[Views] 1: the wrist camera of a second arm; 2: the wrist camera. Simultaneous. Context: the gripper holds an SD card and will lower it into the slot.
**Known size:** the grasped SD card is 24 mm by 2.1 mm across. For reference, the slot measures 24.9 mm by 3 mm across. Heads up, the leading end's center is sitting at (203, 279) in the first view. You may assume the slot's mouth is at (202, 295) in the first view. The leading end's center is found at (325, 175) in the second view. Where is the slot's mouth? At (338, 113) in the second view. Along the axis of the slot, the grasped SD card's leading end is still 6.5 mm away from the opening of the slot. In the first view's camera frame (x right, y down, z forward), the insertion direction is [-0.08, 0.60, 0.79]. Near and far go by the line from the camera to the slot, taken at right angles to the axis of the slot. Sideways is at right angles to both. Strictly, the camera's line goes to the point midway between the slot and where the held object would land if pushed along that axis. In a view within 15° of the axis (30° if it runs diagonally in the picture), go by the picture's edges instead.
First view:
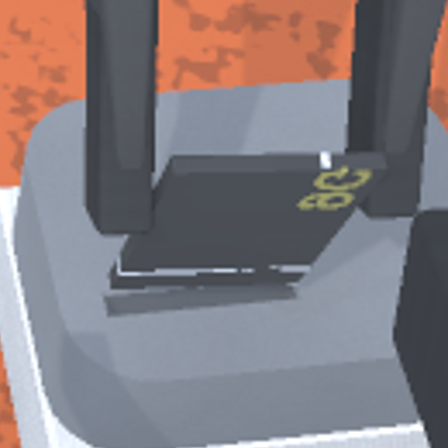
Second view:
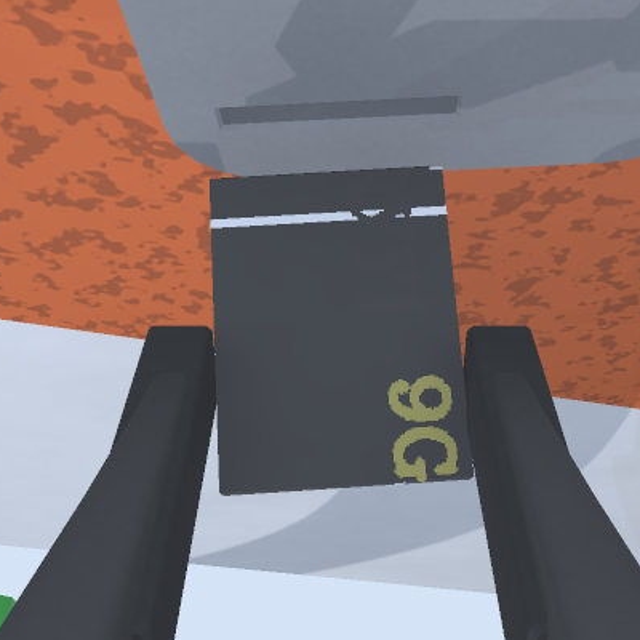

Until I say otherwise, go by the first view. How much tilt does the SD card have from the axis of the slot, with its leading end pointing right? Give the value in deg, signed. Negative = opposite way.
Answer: -7
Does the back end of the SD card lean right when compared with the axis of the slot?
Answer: Yes
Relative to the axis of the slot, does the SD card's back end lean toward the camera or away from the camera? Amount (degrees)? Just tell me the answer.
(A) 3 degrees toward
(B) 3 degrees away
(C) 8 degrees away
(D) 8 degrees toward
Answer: D
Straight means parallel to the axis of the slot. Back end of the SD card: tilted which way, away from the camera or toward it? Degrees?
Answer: Toward the camera, 8°
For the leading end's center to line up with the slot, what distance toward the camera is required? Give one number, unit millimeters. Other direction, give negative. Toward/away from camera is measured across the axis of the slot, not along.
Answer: -2
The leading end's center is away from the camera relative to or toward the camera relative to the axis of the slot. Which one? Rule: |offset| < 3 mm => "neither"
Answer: neither
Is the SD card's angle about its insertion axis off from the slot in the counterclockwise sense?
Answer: No.
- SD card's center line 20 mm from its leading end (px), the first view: (249, 210)
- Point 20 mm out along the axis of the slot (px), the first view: (234, 203)
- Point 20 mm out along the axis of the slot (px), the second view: (344, 282)
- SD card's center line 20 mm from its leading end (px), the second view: (338, 363)
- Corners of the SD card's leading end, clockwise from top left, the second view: (209, 177), (441, 164), (439, 172), (211, 185)
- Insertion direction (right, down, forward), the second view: [-0.03, -0.90, 0.43]
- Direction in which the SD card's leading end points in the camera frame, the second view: [-0.07, -0.96, 0.26]
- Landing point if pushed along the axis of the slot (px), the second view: (324, 124)
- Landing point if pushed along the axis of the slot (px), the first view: (193, 307)
